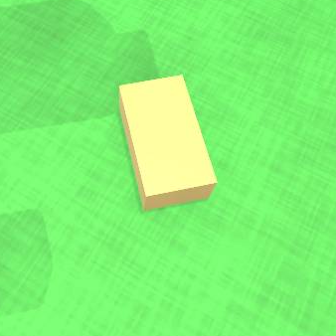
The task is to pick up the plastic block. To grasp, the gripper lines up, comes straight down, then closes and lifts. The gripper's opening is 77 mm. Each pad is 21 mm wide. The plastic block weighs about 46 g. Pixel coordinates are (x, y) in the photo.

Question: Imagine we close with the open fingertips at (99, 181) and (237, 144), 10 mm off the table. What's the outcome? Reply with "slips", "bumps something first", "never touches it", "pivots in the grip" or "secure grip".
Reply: secure grip
